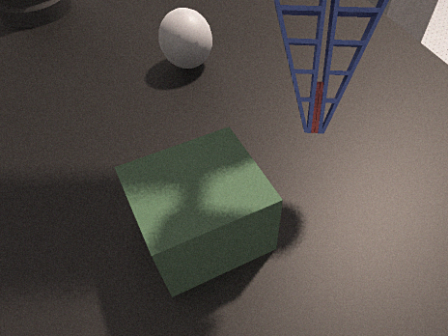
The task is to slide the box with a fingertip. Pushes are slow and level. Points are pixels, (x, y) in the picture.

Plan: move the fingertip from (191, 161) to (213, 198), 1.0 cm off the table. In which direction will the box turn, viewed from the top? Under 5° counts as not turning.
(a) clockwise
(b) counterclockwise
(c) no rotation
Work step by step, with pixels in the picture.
In the picture, it goes mostly down.
The center of mass is at (200, 210). Projected to the push's height, it's at (203, 225).
The push's line passes right of the center of mass.
Pushing down, right of the center of mass, turns it clockwise.
Answer: a
